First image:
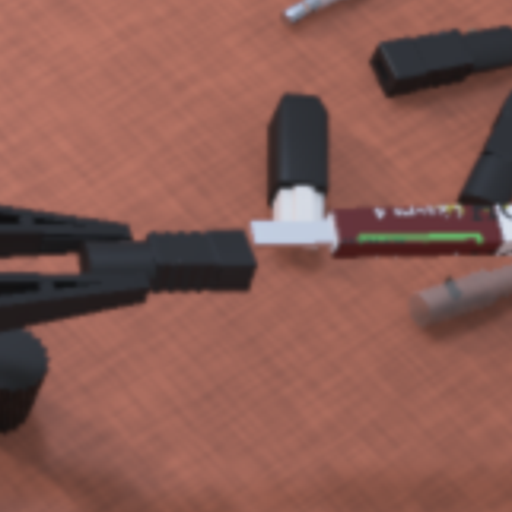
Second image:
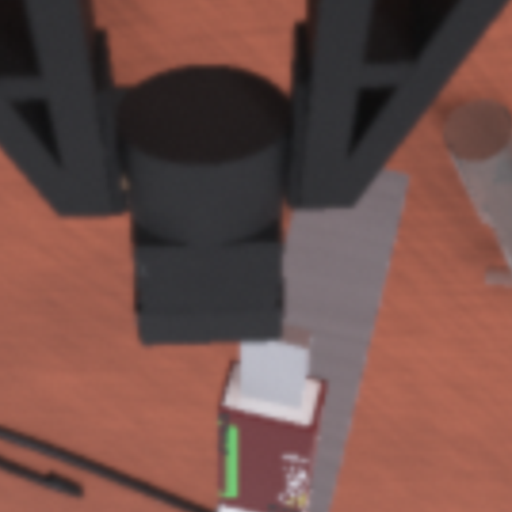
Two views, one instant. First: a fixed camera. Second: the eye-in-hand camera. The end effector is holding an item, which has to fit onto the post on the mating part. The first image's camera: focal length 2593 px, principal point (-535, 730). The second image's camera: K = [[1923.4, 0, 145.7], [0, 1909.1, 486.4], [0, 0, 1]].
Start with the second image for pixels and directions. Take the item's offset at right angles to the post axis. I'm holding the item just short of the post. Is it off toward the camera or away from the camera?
It's off away from the camera.
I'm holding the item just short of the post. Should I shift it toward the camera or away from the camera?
I should shift it toward the camera.
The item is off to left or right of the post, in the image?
Left
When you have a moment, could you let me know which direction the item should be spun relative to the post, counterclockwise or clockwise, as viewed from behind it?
Clockwise
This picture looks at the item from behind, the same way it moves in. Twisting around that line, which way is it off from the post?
Counterclockwise.
